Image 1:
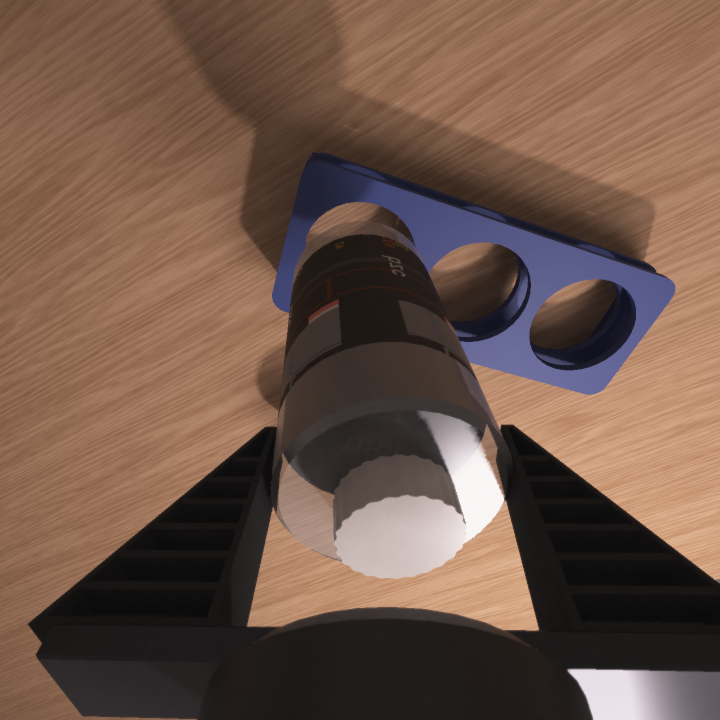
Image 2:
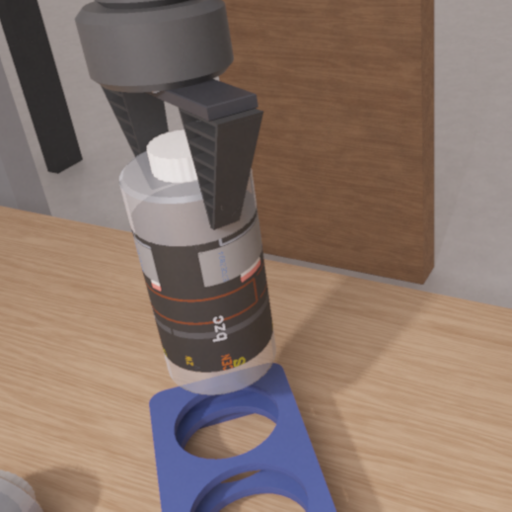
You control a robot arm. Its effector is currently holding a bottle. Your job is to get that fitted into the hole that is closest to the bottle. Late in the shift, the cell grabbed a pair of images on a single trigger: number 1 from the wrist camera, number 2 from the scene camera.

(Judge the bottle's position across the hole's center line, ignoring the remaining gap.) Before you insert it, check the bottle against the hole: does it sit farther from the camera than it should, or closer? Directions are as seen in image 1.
Closer
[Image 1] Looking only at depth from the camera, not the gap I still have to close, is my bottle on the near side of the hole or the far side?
It's on the near side.
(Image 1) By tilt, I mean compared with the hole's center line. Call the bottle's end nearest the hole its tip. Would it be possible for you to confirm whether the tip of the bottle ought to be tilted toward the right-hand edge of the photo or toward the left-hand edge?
It ought to be tilted toward the right-hand edge.
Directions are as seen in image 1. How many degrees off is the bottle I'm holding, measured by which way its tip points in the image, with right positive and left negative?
-3°
